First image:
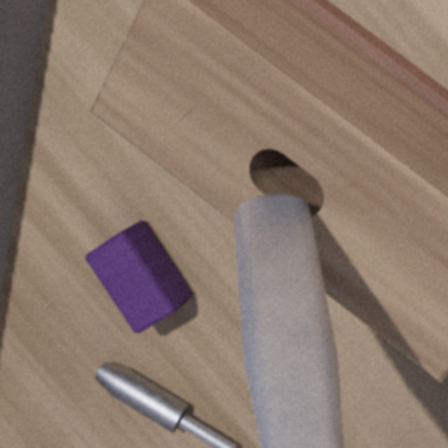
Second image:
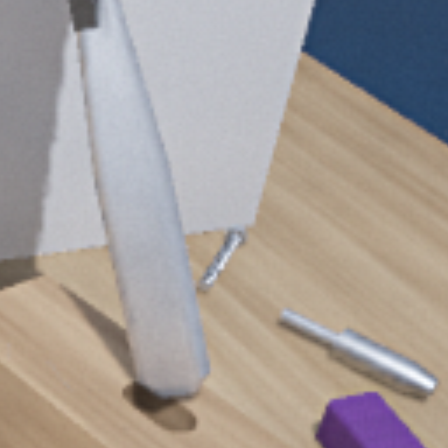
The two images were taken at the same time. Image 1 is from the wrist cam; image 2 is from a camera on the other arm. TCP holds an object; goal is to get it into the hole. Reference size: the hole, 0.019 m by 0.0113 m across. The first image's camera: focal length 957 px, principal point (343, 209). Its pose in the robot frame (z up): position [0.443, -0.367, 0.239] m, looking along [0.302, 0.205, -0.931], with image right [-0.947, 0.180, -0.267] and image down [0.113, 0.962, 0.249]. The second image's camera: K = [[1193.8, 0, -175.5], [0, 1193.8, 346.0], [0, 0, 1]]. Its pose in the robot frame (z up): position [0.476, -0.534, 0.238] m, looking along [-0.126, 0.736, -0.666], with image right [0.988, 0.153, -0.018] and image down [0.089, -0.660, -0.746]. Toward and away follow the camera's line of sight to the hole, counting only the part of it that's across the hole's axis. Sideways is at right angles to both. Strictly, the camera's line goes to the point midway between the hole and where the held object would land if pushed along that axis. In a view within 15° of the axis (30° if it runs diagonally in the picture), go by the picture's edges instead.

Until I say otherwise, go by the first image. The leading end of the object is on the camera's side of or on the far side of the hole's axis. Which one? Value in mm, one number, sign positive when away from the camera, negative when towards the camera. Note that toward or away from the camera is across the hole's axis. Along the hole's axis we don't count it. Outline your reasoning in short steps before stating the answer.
The first image: leading end at (270, 205), hole at (286, 183)
The second image: leading end at (177, 391), hole at (159, 406)
Let g be the gap along the axis, d the offset away from the first image's camera, and s the offset downward in the first image
s ≈ 1.3 mm
In the first image it looks 5.6 mm out along the axis: 0.53 g + 0.85 d - 0.01 s = 5.6
In the second image it looks 4.7 mm out along the axis: 0.82 g + 0.42 d + 0.4 s = 4.7
Solving: g = 2.5 mm, d = 5.0 mm
Answer: 5.0
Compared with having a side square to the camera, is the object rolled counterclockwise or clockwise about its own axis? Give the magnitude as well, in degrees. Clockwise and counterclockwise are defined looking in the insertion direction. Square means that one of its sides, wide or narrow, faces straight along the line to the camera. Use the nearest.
Clockwise, 3 degrees
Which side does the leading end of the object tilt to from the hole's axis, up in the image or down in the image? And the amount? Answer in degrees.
Up, 27 degrees
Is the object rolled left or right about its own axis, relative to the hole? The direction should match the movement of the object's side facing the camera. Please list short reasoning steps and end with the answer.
Across its leading end, its midline runs from (248, 207) to (292, 203)
Matched to the hole, that would run from (250, 196) to (290, 213)
So it's rolled about 32° left
Answer: Left
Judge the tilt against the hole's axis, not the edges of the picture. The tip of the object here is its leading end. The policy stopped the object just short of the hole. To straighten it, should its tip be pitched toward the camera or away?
Its tip should be pitched toward the camera.
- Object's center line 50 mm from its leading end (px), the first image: (291, 359)
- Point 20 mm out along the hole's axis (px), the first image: (246, 218)
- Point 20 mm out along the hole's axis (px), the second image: (184, 335)
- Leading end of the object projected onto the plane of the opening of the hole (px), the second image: (174, 399)
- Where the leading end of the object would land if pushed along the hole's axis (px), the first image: (275, 201)
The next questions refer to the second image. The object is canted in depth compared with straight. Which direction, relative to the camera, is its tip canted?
Toward the camera
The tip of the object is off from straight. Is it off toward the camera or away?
toward
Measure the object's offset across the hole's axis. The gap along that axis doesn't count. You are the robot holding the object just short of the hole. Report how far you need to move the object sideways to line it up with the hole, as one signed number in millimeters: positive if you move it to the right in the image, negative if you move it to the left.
-2.5 mm
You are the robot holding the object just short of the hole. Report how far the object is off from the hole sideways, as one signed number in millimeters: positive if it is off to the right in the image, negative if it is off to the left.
+2.5 mm
